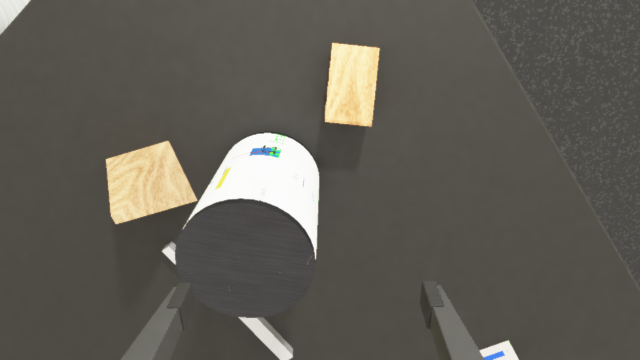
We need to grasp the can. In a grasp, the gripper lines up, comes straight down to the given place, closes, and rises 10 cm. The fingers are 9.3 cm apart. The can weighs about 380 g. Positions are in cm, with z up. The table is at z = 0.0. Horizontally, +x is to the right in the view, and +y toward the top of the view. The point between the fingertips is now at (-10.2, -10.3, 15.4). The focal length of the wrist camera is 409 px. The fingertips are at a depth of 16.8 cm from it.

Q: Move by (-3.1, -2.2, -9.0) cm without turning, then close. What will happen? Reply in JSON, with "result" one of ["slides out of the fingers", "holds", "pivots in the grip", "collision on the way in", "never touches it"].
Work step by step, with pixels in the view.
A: Open fingertips: (191, 224) and (338, 222)
Their height above the table: 6.4 cm
Way in: clear.
The fingers overlap it by 4.6 cm from their tips.
Width at the pads: 7.3 cm
Once gripped, the pads press on it head-on.
Weight: about 380 g
Center of mass: (260, 212), 0.3 cm horizontally from the middle of where it's gripped
The pads can hold that.
Answer: {"result": "holds"}

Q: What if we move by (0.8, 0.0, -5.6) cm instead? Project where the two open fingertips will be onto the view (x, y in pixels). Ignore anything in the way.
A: (239, 223) and (413, 221)

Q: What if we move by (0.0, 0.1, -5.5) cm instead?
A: (224, 222) and (399, 220)

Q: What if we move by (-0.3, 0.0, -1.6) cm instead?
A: (197, 269) and (405, 268)
